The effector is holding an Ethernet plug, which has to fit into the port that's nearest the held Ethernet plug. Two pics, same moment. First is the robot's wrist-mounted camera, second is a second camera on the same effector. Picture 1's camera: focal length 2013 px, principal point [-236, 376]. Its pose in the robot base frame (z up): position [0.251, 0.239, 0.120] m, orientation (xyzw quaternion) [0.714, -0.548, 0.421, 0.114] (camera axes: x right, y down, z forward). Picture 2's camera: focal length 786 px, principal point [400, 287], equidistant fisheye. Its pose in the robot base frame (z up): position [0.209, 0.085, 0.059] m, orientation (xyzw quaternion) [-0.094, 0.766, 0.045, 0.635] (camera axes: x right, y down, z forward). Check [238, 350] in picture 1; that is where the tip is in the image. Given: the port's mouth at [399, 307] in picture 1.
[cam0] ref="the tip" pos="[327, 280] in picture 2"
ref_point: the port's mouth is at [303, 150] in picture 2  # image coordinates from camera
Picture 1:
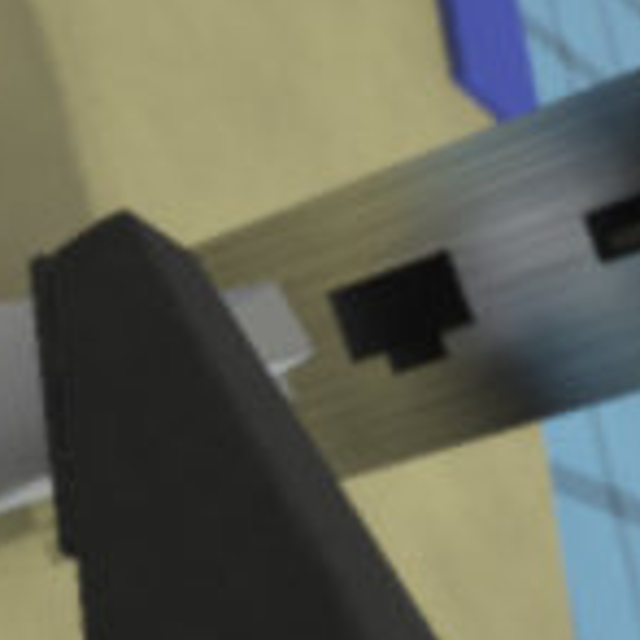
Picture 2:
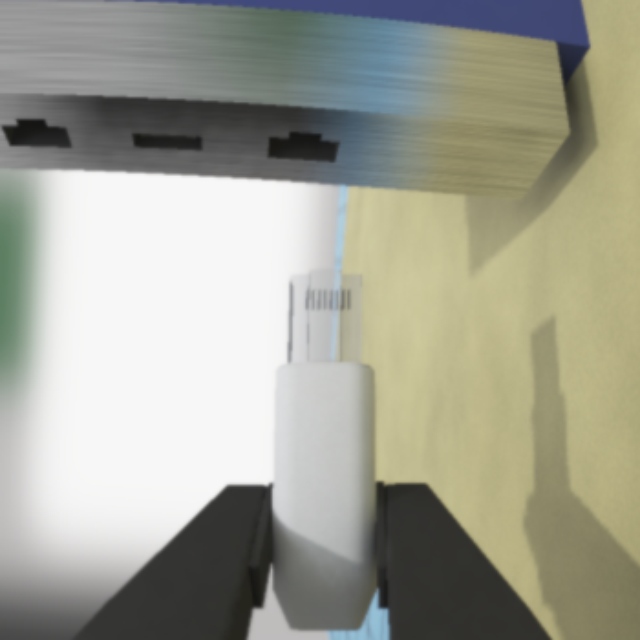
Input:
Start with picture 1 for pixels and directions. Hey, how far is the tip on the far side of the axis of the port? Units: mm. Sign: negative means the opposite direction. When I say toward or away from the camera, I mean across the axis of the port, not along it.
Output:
4.8
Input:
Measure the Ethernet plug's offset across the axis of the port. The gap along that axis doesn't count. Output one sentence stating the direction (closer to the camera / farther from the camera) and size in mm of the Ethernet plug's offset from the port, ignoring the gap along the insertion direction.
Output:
The Ethernet plug is 4.8 mm farther from the camera.
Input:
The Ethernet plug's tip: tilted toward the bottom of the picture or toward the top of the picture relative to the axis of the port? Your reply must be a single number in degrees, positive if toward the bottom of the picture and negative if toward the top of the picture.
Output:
2.3
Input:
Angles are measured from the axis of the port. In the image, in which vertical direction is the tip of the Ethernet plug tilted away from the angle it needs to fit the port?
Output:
Down
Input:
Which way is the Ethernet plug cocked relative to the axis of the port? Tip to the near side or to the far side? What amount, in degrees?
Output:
0.0°
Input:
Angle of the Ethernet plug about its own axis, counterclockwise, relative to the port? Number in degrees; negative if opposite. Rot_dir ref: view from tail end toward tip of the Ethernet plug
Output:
10.0
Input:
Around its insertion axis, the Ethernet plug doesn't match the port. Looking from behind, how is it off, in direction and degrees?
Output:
Counter-clockwise by 10.0°
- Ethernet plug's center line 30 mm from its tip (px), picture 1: [55, 396]
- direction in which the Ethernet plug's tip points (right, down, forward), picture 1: [0.62, -0.12, 0.78]
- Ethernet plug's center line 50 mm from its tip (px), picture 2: [325, 594]
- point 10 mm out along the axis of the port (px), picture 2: [300, 200]
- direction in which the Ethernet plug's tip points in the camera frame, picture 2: [-0.01, -0.95, 0.32]
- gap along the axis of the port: 23.7 mm
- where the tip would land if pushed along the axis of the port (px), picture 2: [329, 155]
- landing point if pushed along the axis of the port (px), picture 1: [347, 312]
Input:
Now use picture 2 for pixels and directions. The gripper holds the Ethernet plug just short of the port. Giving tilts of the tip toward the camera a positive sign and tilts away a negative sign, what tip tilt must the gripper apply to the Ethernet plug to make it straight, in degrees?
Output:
-2.3°
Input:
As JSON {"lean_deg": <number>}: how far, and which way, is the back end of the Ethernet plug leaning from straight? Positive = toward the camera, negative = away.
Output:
{"lean_deg": -2.3}
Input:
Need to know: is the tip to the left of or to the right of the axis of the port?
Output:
right
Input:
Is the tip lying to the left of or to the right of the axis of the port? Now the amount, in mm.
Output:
right, 4.7 mm
